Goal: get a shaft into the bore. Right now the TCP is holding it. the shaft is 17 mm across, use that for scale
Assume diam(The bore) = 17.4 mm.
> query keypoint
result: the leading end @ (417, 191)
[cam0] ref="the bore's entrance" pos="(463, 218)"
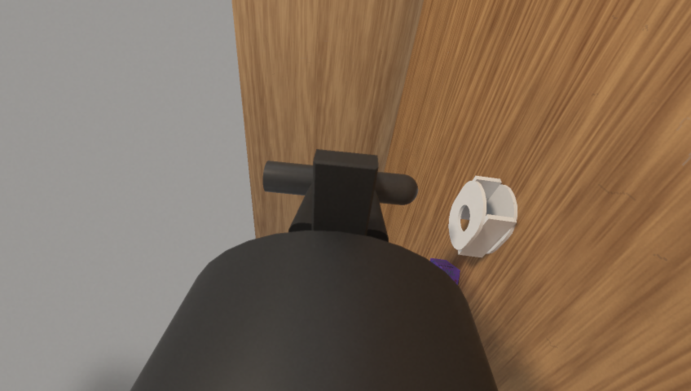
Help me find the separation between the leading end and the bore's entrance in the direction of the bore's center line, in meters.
0.0380 m

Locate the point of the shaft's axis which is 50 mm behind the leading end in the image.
(326, 182)

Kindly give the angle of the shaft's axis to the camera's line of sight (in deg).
75°

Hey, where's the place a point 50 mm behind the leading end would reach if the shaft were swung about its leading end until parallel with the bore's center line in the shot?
(326, 179)

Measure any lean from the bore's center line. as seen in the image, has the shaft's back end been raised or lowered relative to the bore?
it's been lowered.

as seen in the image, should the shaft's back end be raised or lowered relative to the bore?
it should be raised.

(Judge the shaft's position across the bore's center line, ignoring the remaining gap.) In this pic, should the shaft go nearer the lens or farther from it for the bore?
Farther

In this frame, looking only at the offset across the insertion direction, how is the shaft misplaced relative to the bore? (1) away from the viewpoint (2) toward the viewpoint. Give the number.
2

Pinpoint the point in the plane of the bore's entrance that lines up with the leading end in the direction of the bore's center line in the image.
(485, 200)

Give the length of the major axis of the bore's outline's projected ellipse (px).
27 px

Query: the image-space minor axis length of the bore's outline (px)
12 px

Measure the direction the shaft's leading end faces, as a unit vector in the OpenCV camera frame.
[1.00, 0.10, 0.01]

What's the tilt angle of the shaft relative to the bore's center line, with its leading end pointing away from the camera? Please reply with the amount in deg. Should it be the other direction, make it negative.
0

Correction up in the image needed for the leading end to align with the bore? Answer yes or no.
no

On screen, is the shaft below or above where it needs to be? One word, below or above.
above

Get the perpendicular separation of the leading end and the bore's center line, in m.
0.0272 m

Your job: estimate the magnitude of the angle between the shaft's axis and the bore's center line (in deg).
2°
